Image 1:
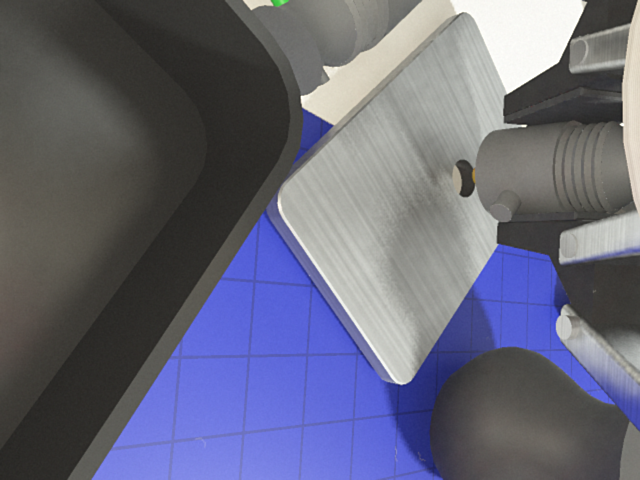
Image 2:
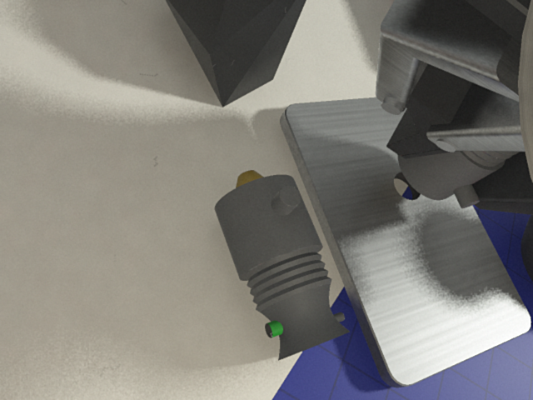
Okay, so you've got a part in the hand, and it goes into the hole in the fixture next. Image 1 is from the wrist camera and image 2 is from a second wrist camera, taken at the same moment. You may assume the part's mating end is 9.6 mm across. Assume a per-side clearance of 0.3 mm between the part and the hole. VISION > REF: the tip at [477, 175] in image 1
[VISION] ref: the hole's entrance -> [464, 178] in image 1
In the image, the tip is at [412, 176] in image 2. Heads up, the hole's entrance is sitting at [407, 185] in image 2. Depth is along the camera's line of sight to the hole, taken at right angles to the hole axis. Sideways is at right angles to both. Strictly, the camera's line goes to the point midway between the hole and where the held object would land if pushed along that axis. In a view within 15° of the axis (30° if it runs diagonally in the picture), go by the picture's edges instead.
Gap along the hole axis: 3 mm
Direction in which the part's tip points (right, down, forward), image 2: [-0.43, 0.42, 0.80]

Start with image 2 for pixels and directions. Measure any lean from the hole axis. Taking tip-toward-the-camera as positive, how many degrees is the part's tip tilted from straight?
4 degrees

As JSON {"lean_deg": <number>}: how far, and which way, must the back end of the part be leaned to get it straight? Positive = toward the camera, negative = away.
{"lean_deg": 4}
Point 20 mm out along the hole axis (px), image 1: [534, 167]
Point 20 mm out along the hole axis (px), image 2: [449, 154]
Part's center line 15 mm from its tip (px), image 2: [447, 153]
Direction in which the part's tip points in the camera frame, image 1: [-0.66, -0.04, 0.75]

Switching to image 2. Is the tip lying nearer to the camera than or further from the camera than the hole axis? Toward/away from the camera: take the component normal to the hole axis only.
Further
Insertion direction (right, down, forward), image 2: [-0.35, 0.43, 0.83]
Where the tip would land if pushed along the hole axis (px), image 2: [406, 181]
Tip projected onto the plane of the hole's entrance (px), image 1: [468, 176]
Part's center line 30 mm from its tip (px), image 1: [595, 168]
